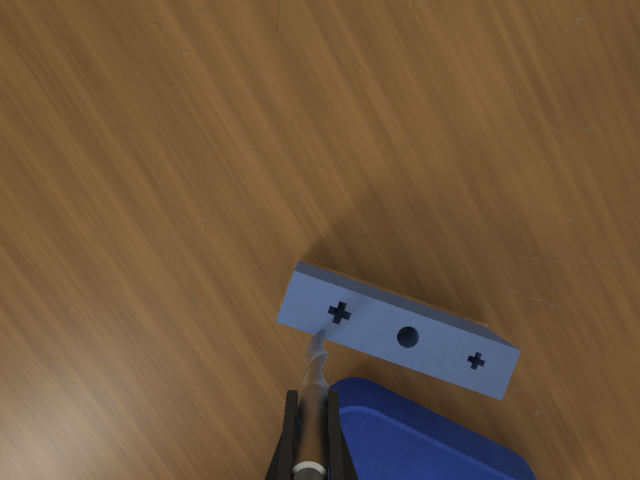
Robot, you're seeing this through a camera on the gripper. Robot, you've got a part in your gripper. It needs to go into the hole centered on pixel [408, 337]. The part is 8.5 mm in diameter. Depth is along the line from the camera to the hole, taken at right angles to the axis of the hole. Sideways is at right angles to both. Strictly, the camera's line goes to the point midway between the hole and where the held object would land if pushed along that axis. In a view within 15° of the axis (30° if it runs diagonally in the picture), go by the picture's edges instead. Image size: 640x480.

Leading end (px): (318, 337)
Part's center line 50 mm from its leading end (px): (313, 411)

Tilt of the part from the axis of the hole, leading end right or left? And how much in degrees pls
Right, 4 degrees

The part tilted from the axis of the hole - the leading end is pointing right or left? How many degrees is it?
Right, 4 degrees
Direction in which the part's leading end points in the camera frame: [0.03, -0.18, 0.98]
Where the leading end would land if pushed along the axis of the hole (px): (318, 337)
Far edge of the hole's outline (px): (411, 347)

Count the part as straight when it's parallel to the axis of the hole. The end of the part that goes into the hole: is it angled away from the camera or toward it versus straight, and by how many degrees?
Toward the camera, 7°

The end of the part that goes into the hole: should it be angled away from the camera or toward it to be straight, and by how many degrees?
Away from the camera, 7°
